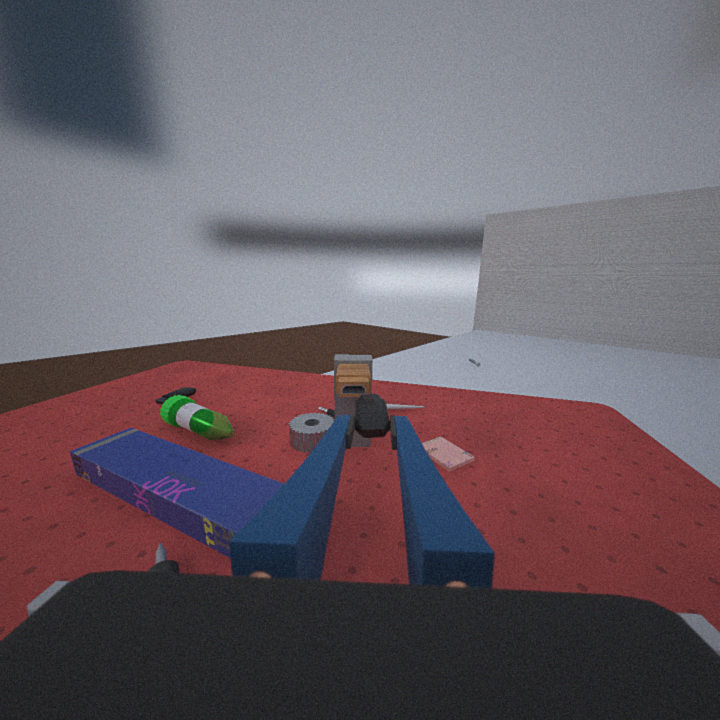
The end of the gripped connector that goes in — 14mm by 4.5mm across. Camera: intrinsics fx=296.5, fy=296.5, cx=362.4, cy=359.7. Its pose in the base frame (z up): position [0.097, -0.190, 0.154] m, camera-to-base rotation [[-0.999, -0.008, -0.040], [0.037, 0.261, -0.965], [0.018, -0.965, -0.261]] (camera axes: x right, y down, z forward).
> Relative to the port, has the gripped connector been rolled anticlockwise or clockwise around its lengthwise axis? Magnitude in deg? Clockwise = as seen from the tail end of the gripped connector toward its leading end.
1° anticlockwise
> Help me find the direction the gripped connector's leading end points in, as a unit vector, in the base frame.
[-0.01, -1.00, 0.07]
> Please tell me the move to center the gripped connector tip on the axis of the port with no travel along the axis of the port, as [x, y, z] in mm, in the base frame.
[10.6, 0.0, 4.2]
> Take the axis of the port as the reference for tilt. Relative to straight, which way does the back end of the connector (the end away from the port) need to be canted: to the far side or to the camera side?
Camera side
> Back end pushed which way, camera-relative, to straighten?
Toward the camera.
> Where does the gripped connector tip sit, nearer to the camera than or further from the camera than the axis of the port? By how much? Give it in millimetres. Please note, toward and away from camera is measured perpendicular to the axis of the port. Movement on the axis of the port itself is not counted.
5 mm further
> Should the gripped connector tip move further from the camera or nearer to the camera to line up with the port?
nearer
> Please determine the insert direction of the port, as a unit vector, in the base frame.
[0.00, -1.00, 0.00]
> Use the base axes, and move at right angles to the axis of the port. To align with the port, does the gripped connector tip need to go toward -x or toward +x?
+x
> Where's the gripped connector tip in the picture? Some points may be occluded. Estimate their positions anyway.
[369, 397]
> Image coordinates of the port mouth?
[353, 389]
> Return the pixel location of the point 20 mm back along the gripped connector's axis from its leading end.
[371, 412]
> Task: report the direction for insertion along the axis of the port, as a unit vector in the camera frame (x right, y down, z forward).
[-0.04, -0.26, 0.96]
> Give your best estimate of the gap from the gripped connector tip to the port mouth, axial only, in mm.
3
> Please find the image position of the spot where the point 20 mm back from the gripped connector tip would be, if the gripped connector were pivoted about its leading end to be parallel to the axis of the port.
[371, 410]
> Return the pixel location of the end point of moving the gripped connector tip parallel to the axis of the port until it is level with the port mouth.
[369, 395]
